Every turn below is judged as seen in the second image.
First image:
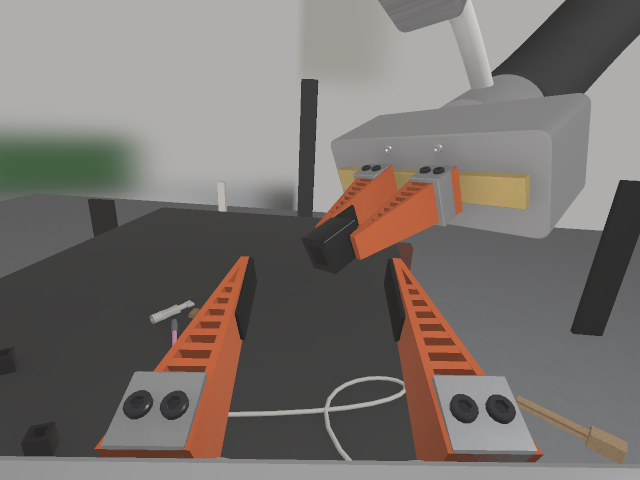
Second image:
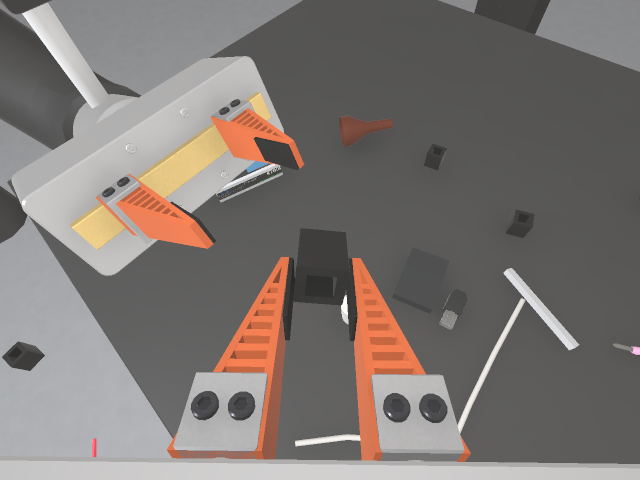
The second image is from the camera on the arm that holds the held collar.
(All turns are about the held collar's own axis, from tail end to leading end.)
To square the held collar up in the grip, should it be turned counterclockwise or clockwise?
counterclockwise
